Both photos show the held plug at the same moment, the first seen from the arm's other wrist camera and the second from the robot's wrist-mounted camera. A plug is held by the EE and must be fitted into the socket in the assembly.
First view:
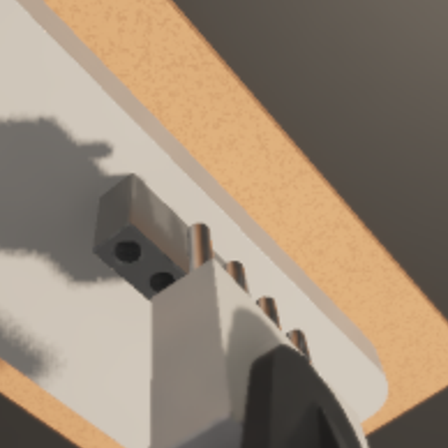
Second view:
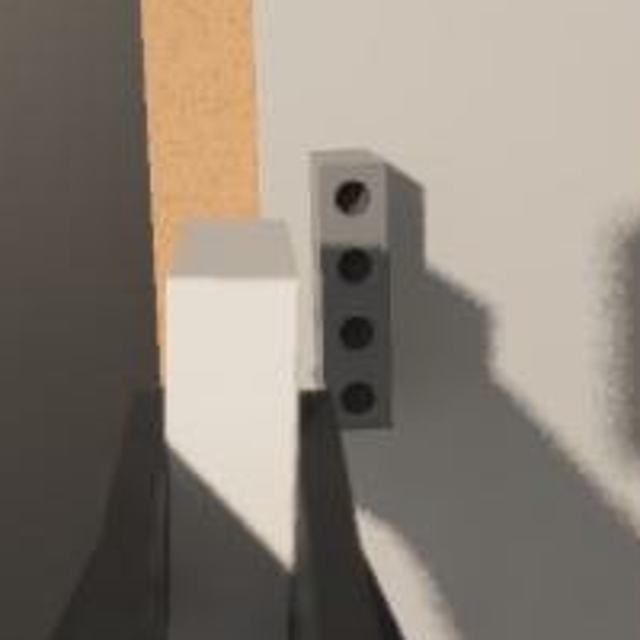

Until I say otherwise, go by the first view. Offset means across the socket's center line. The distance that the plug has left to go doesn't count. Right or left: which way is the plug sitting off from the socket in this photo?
right
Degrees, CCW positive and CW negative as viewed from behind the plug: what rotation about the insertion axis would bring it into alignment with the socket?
3°
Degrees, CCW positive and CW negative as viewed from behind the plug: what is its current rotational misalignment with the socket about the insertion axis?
-3°
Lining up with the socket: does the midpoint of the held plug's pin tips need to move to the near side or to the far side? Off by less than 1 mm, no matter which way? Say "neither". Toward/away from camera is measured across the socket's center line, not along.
far side
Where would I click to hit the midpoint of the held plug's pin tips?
(249, 287)
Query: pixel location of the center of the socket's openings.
(179, 299)
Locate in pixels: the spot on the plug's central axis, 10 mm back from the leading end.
(257, 332)
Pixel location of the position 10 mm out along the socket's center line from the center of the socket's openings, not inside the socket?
(180, 339)
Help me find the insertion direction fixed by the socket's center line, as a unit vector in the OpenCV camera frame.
[-0.11, -0.53, 0.84]
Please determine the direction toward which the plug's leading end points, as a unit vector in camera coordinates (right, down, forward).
[-0.12, -0.52, 0.84]
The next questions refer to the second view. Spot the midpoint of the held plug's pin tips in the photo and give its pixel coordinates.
(234, 345)
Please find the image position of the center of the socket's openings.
(356, 301)
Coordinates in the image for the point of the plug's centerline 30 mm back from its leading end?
(231, 457)
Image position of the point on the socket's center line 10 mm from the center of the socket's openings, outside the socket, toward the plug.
(366, 324)
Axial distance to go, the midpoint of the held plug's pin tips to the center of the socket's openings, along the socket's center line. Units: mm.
11 mm
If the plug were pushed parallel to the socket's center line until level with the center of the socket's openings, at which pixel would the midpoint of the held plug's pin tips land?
(234, 317)
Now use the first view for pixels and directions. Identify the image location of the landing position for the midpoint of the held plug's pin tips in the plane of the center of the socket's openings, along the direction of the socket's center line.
(242, 244)
